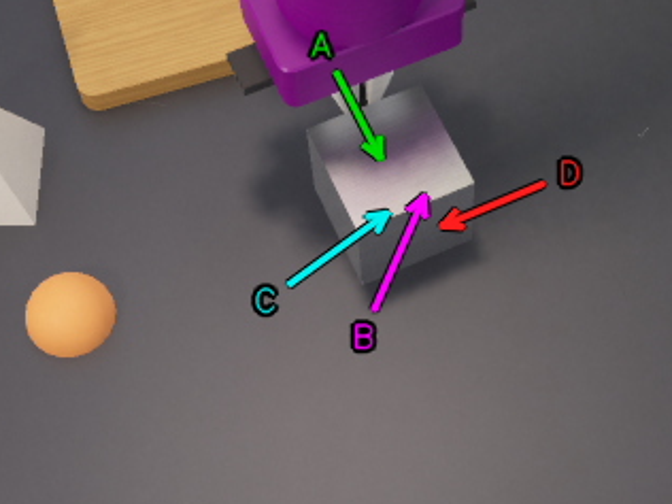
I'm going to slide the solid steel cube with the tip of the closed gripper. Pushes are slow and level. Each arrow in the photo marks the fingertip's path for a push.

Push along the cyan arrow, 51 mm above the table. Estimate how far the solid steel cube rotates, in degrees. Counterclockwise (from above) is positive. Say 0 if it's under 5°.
20
